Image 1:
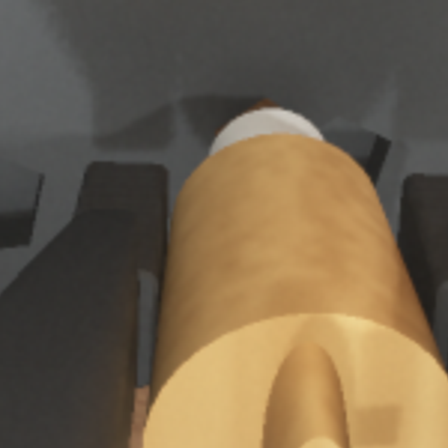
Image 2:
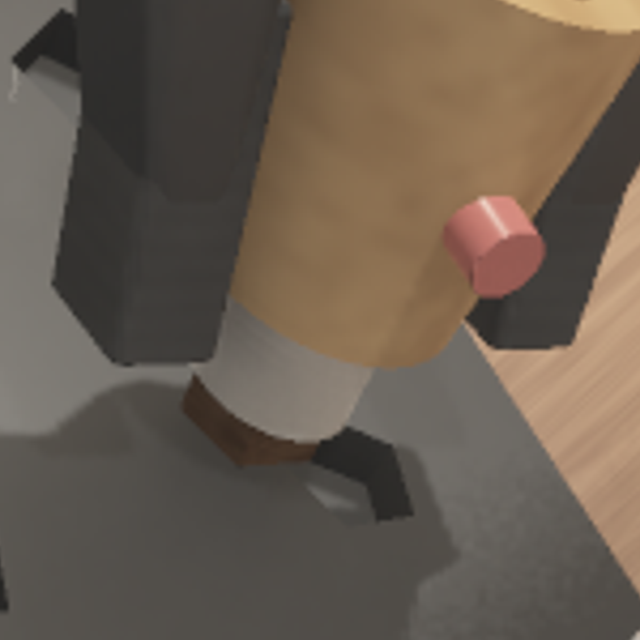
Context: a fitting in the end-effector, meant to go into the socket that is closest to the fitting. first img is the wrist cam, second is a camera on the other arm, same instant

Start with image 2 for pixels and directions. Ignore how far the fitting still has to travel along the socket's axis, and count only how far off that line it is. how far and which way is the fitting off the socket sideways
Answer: 10.0 mm left

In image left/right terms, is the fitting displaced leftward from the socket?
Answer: Yes

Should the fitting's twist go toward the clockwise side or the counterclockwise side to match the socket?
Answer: counterclockwise

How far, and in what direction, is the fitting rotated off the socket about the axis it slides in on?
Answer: 5 degrees clockwise

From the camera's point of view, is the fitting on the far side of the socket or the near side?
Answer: The near side

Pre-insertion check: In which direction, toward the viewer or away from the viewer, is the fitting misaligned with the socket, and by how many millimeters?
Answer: Toward the viewer, 4.3 mm

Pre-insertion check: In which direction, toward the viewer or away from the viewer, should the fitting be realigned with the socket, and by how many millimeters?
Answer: Away from the viewer, 4.3 mm

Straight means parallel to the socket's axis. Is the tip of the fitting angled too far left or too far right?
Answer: Too far right

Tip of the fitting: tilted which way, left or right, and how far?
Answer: 5° to the right

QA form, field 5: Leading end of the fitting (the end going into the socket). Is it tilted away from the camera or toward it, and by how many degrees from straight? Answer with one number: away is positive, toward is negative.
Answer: -2°
